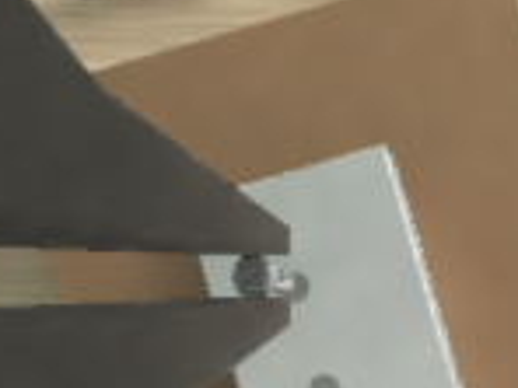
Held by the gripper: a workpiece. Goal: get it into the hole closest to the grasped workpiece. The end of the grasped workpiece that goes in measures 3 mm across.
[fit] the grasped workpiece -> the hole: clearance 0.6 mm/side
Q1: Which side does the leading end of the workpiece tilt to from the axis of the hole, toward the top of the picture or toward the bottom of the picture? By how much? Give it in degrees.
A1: 2 degrees down
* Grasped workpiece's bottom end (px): (283, 282)
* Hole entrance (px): (293, 287)
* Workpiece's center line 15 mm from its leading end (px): (264, 278)
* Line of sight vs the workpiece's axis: 8 degrees
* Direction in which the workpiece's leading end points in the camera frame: [-0.03, 0.03, 1.00]

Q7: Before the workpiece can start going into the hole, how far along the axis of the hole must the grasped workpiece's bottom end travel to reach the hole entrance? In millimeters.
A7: Hard to tell when looking along the axis: roughly 8 to 28 mm. A look from the side would settle it.
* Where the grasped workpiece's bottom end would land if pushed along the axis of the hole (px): (300, 281)
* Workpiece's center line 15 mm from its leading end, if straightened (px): (264, 282)
